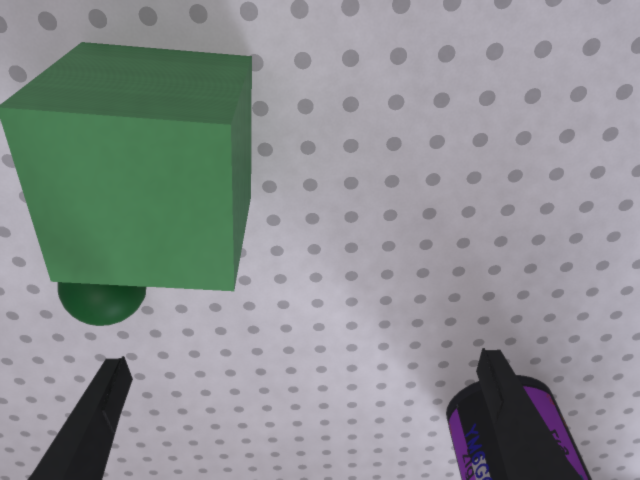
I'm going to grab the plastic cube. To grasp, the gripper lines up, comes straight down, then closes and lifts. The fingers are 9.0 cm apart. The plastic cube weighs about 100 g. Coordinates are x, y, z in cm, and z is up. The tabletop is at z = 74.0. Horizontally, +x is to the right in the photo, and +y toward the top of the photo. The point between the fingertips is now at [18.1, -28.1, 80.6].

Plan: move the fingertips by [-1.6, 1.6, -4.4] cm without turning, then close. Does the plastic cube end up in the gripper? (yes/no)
no

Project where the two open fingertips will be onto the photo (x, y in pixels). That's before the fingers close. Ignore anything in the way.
[104, 219] and [397, 213]

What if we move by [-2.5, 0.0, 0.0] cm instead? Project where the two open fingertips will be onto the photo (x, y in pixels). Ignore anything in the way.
[29, 368] and [380, 361]

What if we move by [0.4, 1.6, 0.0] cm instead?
[129, 322] and [506, 314]

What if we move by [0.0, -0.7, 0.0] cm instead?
[134, 384] and [474, 376]

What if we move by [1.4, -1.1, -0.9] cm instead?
[196, 366] and [511, 359]
